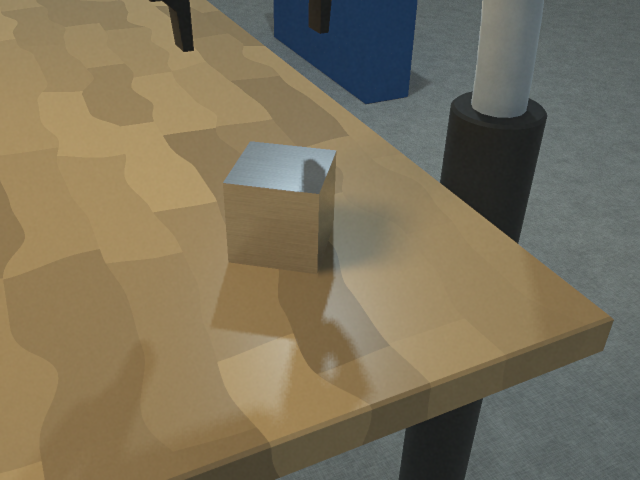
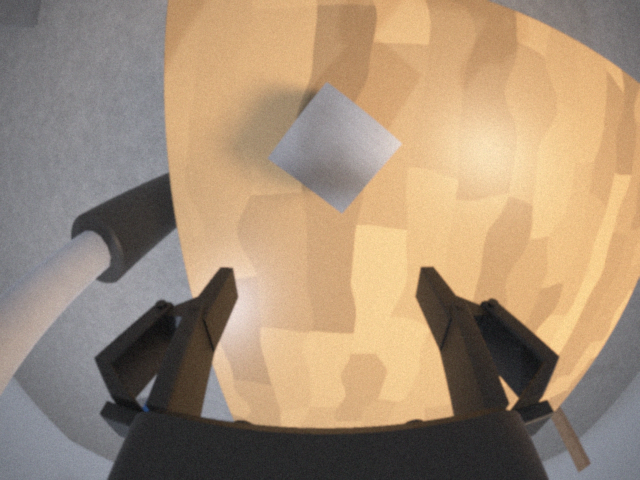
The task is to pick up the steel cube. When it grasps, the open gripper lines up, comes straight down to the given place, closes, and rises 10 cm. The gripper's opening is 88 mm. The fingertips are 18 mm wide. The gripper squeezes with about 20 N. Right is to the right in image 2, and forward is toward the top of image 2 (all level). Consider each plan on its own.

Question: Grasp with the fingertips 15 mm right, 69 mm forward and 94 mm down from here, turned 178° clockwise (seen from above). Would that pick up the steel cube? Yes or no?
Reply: No

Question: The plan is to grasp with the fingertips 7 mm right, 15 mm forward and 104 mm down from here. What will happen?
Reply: It slips out as the fingers close.

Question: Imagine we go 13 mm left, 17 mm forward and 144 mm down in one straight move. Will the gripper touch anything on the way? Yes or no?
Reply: Yes

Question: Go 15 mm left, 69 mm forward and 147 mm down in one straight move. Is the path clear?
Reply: No

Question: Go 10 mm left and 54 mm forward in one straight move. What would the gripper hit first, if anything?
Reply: Nothing

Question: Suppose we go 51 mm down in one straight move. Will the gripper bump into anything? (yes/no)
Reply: no

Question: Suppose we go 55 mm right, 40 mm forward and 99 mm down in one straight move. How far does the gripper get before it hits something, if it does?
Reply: About 82 mm
